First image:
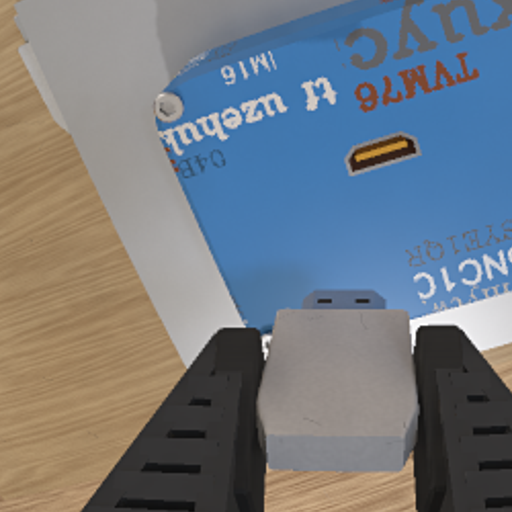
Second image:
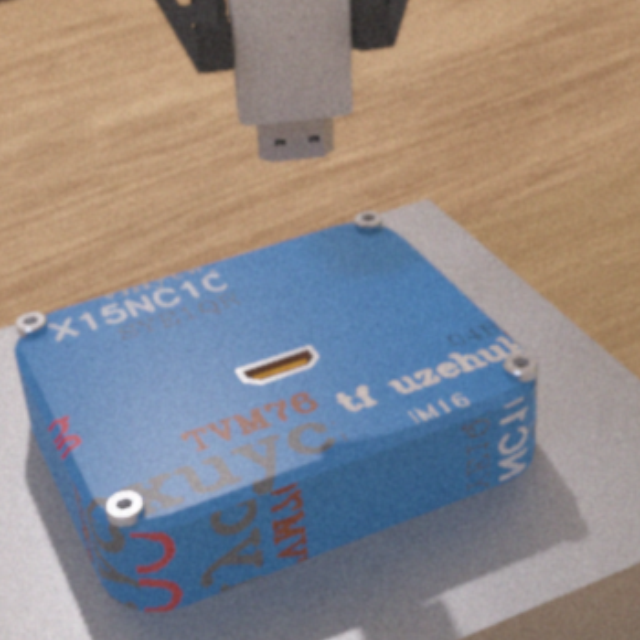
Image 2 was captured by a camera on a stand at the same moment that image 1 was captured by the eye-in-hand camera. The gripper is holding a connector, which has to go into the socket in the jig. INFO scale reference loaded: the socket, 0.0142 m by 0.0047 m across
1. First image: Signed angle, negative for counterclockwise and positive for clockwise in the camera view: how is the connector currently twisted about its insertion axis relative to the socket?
18°

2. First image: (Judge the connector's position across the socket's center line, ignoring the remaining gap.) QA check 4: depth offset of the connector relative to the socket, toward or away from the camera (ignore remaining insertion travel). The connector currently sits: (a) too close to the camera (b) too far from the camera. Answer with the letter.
b

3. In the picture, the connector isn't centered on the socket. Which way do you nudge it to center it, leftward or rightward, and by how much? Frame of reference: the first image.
Rightward, 8 mm

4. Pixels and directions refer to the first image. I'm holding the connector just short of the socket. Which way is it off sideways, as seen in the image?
Left.

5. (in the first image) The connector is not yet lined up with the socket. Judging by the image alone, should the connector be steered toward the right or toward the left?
Toward the right

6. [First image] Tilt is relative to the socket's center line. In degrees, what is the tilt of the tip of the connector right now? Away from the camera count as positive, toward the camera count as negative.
+4°

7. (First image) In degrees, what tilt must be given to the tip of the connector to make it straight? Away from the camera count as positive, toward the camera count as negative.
-4°

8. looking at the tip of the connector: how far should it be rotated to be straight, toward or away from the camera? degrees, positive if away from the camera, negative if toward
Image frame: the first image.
-4°
